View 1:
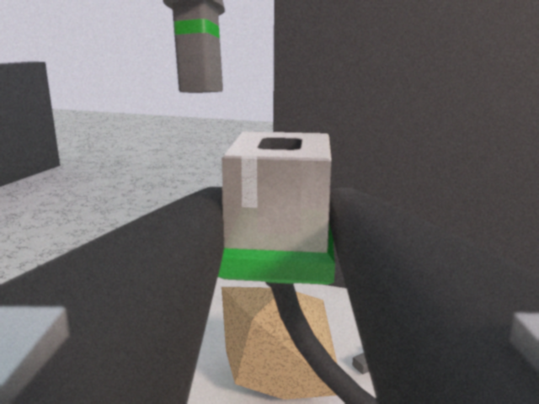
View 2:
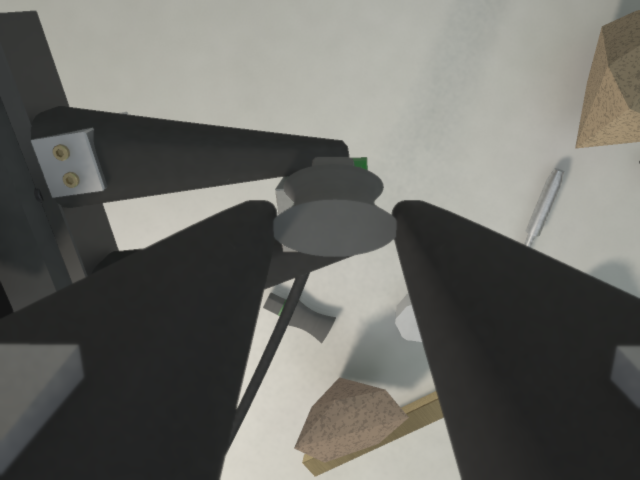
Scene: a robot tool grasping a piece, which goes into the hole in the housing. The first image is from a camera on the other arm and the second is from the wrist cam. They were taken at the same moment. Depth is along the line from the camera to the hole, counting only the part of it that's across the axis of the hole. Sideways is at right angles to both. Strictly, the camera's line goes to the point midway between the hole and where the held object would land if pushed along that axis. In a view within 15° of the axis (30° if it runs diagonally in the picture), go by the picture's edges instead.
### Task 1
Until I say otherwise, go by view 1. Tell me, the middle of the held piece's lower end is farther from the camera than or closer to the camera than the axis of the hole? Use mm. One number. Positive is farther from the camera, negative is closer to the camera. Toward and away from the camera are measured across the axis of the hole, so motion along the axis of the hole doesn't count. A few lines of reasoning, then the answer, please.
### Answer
View 1: tip at (201, 92), hole at (280, 143)
View 2: tip at (332, 170), hole at (317, 220)
Let g be the gap along the axis, d the offset away from view 1's camera, and s the offset to the right in view 1
s ≈ -15.4 mm
In view 1 it looks 10.2 mm out along the axis: 0.98 g + 0.21 d + 0.02 s = 10.2
In view 2 it looks -1.1 mm across the axis (right is positive): 0.82 d + 0.57 s = -1.1
Solving: g = 8.7 mm, d = 9.4 mm
Final answer: 9.4
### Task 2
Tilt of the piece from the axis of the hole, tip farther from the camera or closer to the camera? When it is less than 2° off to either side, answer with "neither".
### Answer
closer
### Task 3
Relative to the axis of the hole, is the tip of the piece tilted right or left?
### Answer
right
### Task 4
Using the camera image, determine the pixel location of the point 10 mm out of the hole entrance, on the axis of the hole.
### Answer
(281, 90)
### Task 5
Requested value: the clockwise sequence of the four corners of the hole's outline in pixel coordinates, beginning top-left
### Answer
(262, 136), (303, 137), (301, 150), (255, 149)
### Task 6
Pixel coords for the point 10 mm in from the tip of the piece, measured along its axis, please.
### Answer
(198, 40)
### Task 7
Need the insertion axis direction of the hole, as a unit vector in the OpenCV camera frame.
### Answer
[-0.01, 0.95, 0.32]
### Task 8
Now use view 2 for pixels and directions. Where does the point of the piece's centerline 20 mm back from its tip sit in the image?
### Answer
(333, 191)
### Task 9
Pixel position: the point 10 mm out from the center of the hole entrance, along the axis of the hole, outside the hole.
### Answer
(312, 235)
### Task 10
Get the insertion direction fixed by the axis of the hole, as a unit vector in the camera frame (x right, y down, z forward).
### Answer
[0.15, -0.40, 0.91]
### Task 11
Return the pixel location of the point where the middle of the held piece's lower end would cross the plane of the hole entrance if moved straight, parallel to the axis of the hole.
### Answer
(337, 160)
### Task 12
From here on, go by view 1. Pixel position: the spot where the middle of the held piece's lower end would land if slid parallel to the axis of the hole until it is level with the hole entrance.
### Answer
(203, 134)
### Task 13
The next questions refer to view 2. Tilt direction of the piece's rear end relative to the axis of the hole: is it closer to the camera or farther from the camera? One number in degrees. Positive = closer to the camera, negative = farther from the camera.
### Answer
7
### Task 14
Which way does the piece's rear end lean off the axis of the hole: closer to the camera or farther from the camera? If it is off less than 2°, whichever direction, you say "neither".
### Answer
closer
